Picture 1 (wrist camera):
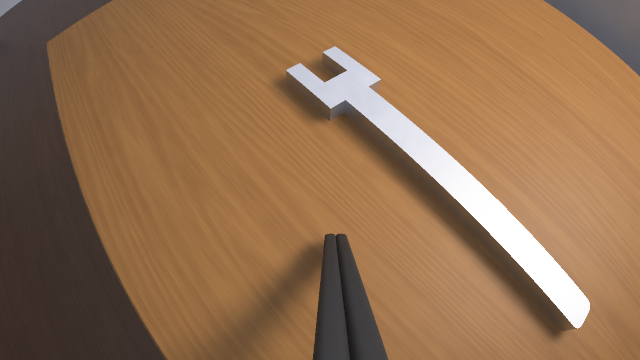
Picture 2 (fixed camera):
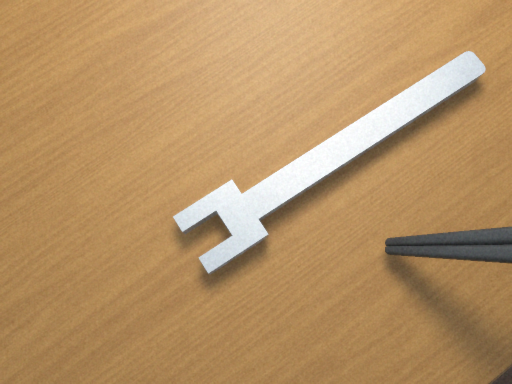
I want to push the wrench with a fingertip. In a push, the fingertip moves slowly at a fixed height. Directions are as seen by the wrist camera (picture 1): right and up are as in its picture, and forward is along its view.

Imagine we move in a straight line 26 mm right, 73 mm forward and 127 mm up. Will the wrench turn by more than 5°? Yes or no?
Yes
